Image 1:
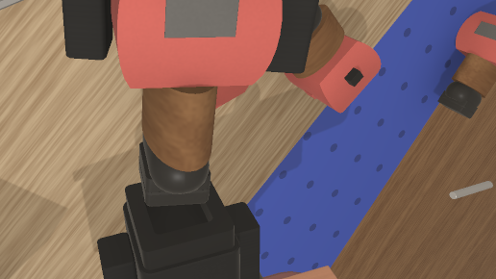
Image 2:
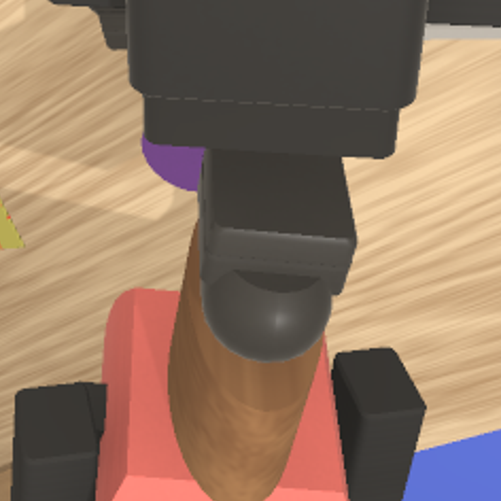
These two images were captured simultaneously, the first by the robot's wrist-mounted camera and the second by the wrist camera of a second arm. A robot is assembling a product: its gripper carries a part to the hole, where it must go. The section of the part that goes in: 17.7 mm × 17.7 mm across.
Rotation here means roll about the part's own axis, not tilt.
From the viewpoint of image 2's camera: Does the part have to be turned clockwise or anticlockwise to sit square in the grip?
anticlockwise

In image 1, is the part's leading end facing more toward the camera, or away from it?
away
